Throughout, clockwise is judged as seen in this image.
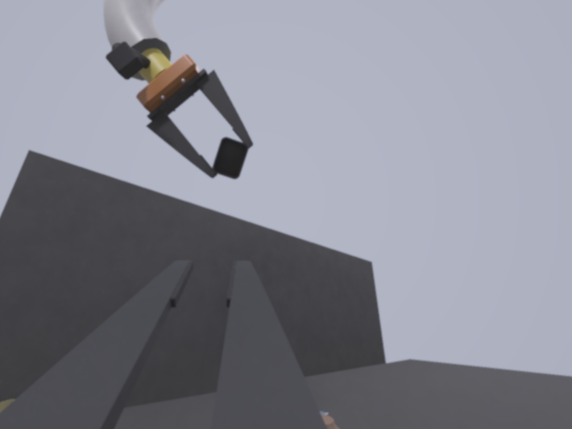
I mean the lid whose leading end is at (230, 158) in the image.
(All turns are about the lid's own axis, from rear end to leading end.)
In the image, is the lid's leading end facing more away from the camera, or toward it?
Toward
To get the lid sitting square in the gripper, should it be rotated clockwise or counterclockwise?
Clockwise
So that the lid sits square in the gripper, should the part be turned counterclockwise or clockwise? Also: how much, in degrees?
32° clockwise
